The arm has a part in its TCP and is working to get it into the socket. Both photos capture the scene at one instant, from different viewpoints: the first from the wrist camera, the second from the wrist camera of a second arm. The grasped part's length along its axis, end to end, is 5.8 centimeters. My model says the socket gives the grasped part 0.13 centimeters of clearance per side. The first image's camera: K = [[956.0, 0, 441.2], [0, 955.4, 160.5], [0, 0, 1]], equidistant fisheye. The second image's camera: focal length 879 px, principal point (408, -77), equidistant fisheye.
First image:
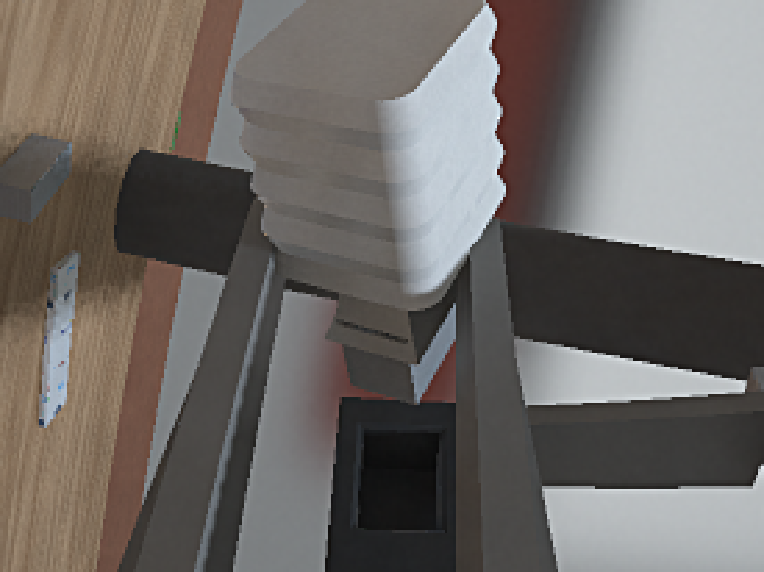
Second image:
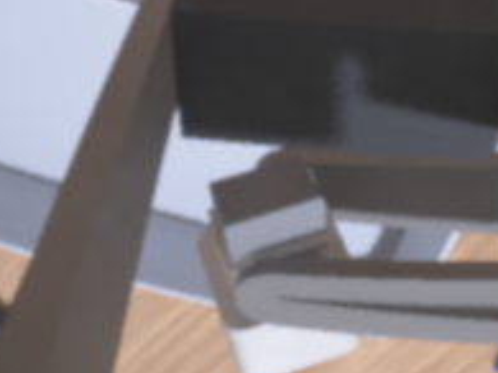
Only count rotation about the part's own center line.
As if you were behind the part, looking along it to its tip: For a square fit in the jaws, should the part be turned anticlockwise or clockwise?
Anticlockwise

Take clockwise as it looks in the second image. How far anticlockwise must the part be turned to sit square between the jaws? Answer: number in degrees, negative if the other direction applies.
-23

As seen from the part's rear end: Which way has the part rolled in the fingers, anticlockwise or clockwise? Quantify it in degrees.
Clockwise, 23°

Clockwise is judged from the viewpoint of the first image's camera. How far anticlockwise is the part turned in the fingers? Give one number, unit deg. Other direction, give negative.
-23
